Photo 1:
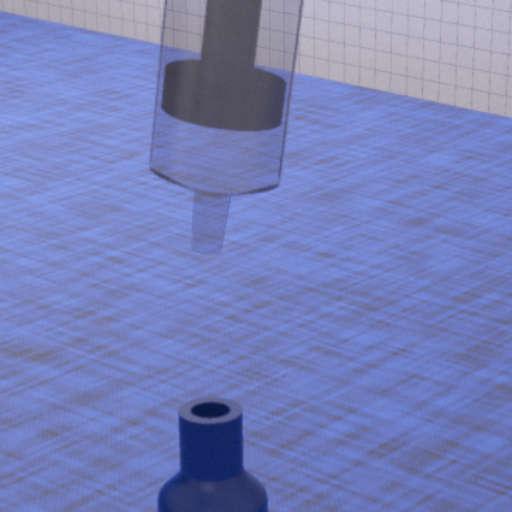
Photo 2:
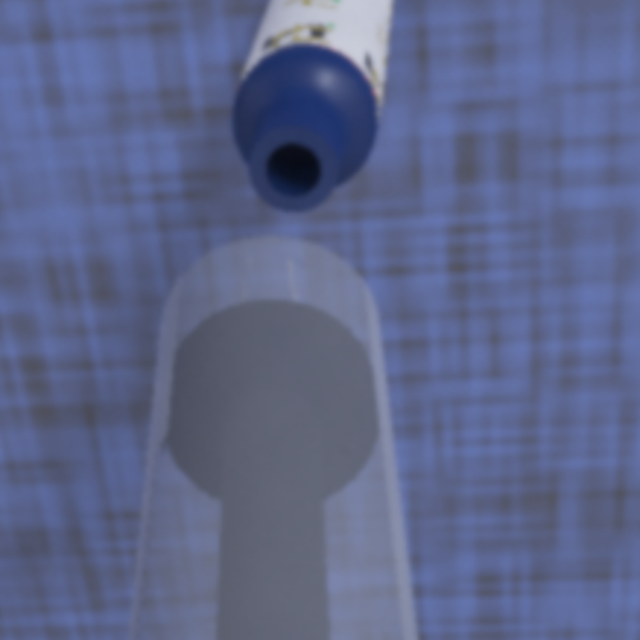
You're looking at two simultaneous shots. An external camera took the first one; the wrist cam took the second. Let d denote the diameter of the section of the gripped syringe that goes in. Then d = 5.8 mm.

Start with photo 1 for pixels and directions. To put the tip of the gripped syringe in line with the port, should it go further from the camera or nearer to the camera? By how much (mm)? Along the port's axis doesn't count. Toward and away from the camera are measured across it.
0.0 mm

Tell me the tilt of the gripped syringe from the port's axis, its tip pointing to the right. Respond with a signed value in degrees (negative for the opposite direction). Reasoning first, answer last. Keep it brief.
Tip at [206, 249]
30 mm back along its center line: [227, 60]
If it were straight, that would be at [201, 58]
The difference has a component of 26.6 px to the right
At about 6.73 px/mm, that's 26.6 / 6.73 = 4.0 mm
Its back end leans asin(4.0 / 30) = 8° that way, so its tip points to the left
=> -8
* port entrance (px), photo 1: [210, 410]
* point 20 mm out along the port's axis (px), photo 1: [207, 294]
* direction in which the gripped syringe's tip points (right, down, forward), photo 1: [-0.16, 0.90, 0.40]
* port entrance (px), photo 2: [293, 170]
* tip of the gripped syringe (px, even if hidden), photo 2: [269, 268]
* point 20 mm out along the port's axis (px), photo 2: [277, 238]
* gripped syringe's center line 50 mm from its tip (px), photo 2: [272, 603]
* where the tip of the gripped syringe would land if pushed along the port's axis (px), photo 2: [293, 170]
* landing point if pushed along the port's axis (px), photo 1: [210, 410]

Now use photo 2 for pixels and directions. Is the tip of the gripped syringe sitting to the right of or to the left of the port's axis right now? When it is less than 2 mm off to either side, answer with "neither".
neither
